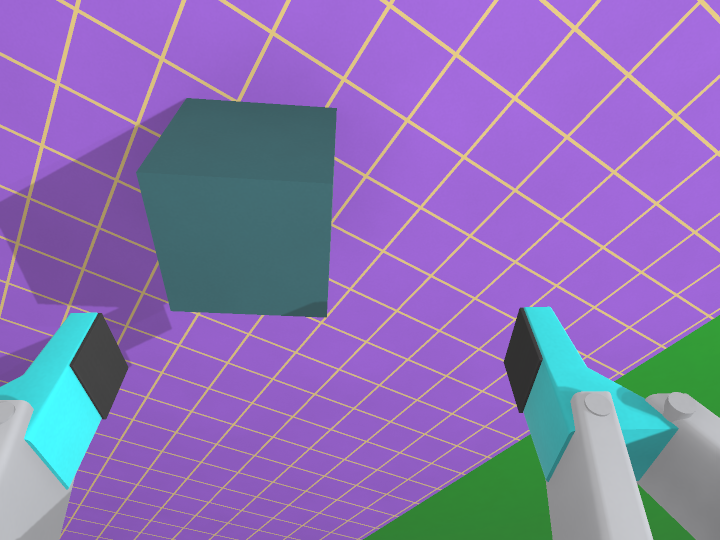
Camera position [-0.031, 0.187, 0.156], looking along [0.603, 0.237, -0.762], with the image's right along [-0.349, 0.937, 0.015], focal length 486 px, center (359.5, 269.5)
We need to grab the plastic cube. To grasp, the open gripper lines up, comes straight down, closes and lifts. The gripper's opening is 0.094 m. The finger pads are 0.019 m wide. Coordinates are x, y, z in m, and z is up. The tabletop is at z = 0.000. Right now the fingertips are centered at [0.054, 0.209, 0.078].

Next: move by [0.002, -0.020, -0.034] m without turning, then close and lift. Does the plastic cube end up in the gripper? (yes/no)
yes

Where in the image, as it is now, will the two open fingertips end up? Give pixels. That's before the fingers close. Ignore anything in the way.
[87, 238] and [418, 234]

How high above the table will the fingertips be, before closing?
0.044 m

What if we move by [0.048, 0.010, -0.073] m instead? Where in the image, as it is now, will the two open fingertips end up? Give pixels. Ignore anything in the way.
[200, 286] and [425, 283]

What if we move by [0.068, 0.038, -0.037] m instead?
[243, 400] and [479, 397]

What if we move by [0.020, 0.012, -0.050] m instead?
[204, 274] and [475, 270]

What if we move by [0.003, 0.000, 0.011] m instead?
[96, 389] and [516, 383]
